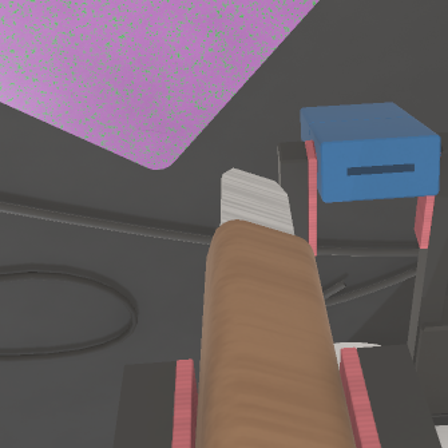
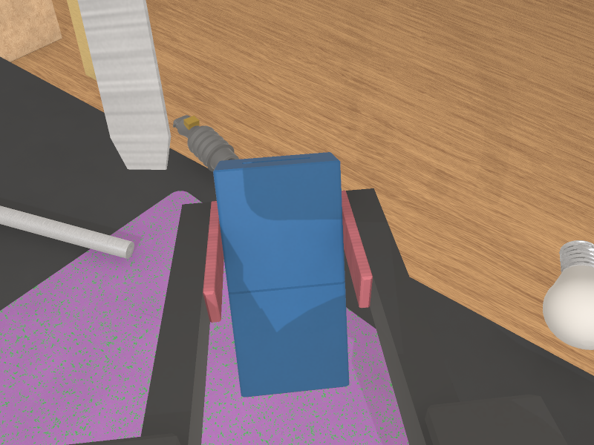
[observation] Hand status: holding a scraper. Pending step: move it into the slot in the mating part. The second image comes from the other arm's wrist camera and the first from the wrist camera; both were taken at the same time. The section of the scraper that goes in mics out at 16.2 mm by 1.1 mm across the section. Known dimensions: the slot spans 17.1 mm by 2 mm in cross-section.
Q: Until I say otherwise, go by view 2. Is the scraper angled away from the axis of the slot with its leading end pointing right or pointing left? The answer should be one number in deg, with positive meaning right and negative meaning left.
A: 1
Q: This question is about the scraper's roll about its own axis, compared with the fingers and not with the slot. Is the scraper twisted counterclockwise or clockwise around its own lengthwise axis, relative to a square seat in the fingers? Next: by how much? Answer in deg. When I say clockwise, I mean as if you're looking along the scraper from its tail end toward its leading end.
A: clockwise, 21 degrees
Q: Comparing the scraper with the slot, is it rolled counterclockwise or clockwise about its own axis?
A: clockwise
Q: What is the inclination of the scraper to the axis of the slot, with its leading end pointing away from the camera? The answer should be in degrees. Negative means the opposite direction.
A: 6
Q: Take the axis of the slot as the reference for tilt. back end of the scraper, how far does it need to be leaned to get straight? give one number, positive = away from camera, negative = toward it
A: +6°
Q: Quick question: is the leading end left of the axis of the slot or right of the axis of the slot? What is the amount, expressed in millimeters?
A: left, 31.6 mm
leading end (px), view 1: [253, 175]
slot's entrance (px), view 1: [381, 169]
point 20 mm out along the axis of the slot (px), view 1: [395, 187]
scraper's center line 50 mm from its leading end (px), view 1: [260, 256]
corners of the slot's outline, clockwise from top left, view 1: [347, 167], [414, 163], [414, 171], [347, 175]
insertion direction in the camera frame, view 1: [-0.07, -0.46, 0.89]
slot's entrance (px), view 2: [276, 160]
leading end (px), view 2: [147, 169]
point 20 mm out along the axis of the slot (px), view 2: [269, 76]
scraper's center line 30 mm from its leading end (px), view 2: [119, 38]
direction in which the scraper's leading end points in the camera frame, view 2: [0.07, 0.92, 0.39]
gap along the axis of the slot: 0.3 mm
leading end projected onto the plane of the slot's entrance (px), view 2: [147, 170]
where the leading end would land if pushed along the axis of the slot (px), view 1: [253, 175]
